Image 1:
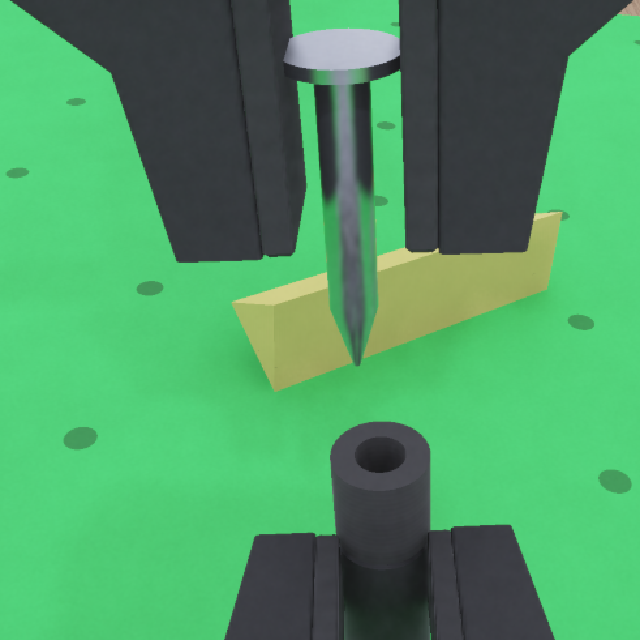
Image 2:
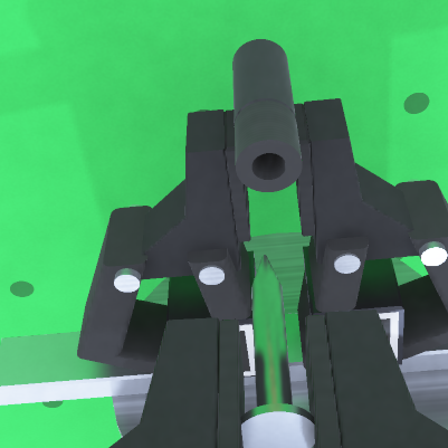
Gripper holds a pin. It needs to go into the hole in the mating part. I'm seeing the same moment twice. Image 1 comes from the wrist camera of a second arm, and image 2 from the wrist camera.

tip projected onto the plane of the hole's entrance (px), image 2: (259, 188)
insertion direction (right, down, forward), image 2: [-0.02, -0.58, 0.81]
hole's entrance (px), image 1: (380, 454)
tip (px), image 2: (264, 256)

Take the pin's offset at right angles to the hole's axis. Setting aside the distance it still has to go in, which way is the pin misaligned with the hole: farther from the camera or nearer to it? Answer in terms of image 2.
Farther

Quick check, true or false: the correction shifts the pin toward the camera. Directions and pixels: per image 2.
True
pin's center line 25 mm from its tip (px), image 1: (342, 82)

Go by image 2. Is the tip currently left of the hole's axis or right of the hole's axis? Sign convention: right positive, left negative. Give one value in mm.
-1.6

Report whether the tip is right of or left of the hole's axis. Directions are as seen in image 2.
left
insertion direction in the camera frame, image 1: [0.03, 0.83, 0.56]
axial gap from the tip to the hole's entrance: 14.4 mm
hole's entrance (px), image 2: (268, 166)
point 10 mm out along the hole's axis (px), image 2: (272, 211)
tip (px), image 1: (357, 364)
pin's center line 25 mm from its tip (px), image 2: (275, 416)
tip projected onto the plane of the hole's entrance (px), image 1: (363, 485)
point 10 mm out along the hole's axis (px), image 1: (377, 374)

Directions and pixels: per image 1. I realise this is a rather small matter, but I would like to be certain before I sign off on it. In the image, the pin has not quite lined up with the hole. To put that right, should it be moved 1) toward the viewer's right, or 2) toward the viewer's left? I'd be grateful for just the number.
1
